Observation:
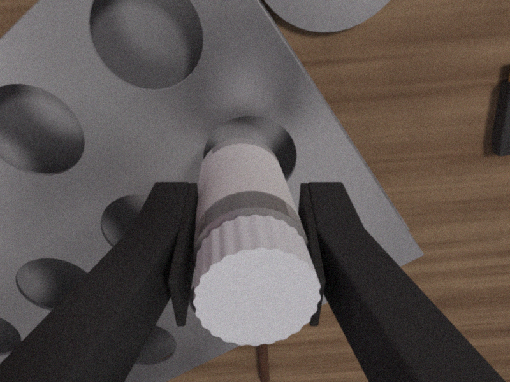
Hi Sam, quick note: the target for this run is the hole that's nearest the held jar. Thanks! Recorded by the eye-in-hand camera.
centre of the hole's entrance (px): (250, 159)
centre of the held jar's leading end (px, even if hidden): (240, 173)
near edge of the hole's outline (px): (248, 115)
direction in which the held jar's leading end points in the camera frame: [-0.09, -0.45, 0.89]
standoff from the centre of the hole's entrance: 13.0 mm
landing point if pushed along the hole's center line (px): (239, 155)
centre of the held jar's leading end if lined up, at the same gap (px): (251, 178)
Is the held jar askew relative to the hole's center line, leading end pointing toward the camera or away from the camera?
away
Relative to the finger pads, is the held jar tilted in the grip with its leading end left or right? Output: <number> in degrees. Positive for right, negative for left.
-5
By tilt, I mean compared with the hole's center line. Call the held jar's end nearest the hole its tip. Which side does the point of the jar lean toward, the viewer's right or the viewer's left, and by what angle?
The viewer's left, 3°
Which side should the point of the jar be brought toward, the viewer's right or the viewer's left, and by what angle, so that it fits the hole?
The viewer's right, 3°
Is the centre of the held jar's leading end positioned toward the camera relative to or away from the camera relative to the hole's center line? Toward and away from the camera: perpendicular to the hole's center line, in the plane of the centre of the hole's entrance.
toward
